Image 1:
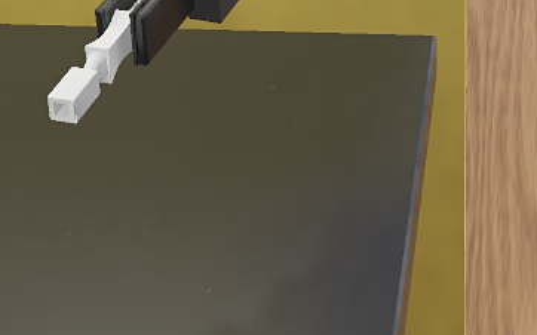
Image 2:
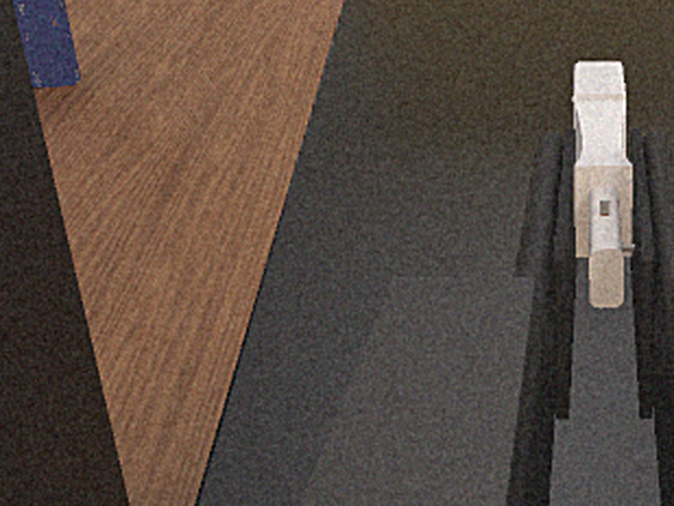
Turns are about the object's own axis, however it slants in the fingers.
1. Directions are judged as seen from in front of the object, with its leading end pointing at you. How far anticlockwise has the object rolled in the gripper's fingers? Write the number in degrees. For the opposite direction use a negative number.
0
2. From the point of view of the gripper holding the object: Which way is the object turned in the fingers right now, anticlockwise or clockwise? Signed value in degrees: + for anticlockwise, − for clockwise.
0
